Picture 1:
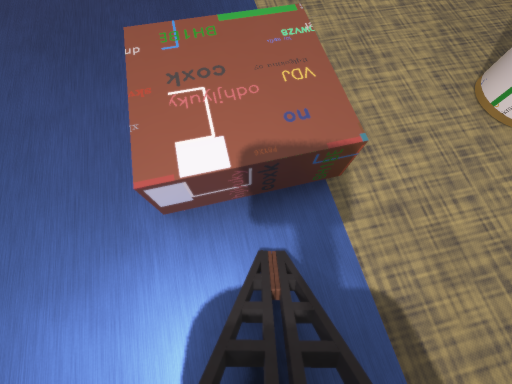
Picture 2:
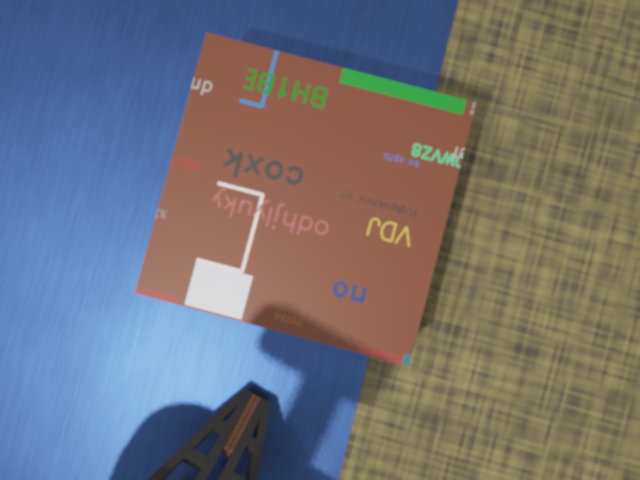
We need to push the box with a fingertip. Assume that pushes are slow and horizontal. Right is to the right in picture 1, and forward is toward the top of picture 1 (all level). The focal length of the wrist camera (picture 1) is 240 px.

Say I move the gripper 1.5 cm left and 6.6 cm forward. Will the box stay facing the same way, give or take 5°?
Yes
